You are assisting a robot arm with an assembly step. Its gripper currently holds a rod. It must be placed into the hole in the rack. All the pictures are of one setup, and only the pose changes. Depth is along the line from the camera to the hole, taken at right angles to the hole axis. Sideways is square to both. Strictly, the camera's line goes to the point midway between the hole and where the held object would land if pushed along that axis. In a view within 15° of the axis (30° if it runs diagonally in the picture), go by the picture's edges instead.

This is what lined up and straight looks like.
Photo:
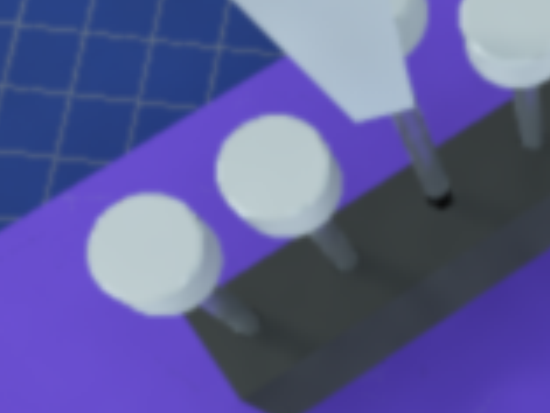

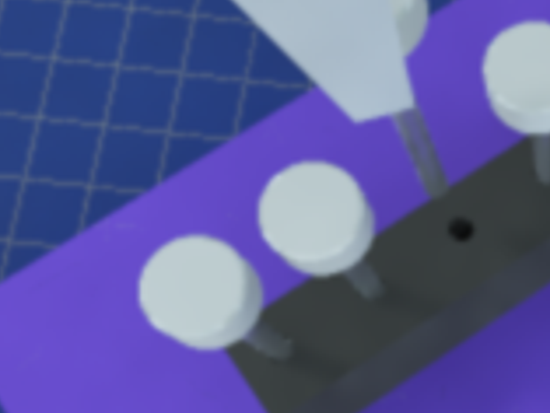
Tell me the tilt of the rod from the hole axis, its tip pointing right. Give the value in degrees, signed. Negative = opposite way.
0
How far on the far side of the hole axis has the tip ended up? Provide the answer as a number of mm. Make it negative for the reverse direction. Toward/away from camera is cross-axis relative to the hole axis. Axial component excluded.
+2.6
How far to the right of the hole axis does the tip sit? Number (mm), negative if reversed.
-1.2
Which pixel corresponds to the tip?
x=436, y=186

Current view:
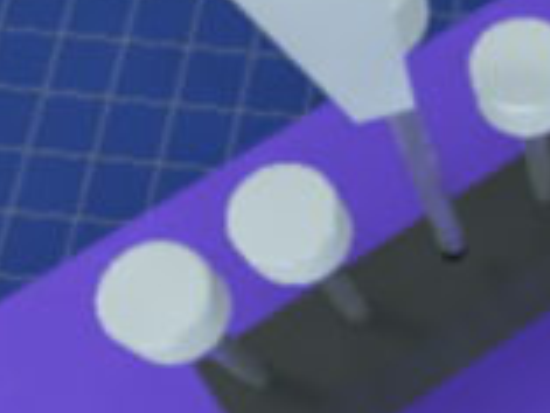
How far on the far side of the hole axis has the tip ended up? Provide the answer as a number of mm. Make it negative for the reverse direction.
-2.5
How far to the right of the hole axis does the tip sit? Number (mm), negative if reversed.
+0.4
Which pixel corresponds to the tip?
x=453, y=243

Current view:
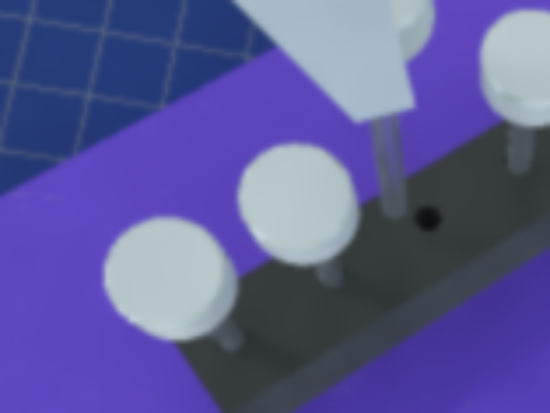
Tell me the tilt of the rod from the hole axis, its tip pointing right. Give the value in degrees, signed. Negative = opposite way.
-1
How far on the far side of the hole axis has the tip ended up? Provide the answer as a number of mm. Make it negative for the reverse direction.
-0.3
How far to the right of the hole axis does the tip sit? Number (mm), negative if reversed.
-5.1
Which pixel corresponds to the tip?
x=394, y=206

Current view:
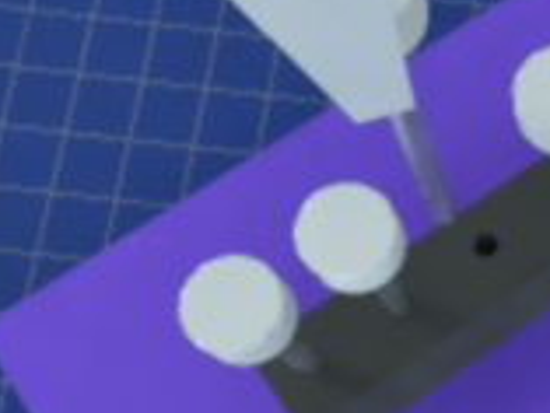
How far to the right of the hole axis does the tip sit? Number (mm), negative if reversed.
-4.6
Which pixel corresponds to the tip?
x=444, y=213

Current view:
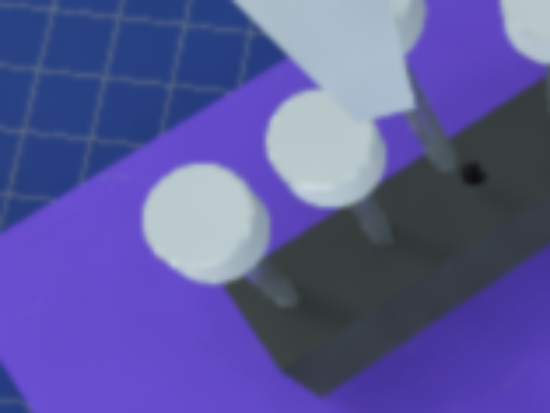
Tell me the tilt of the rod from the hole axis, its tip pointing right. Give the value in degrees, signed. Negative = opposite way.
+3
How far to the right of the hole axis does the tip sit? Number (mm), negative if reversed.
-3.7
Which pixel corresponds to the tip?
x=445, y=160

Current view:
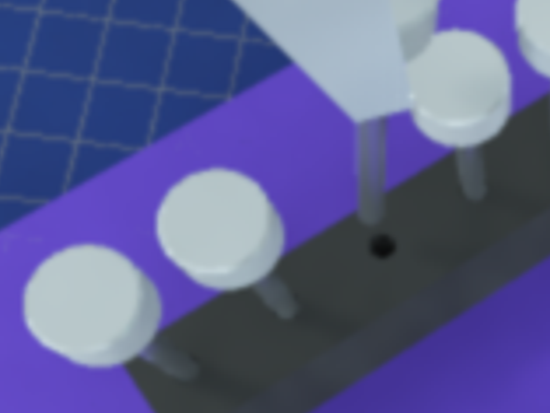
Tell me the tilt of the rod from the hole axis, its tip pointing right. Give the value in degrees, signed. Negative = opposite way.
-10
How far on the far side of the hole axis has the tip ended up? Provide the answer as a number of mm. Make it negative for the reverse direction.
+1.7
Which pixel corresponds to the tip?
x=370, y=214

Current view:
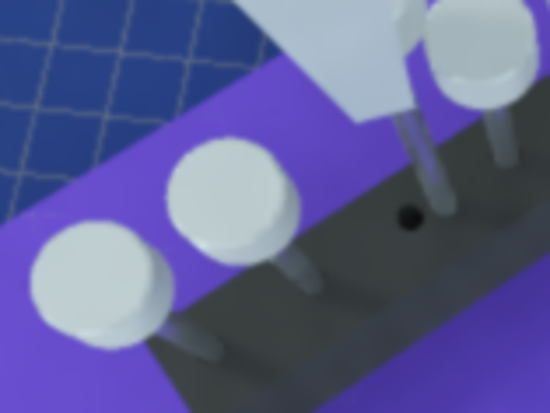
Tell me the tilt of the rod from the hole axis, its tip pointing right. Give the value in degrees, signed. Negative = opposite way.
0
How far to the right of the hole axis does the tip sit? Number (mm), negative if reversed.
+5.9
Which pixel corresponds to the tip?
x=444, y=204
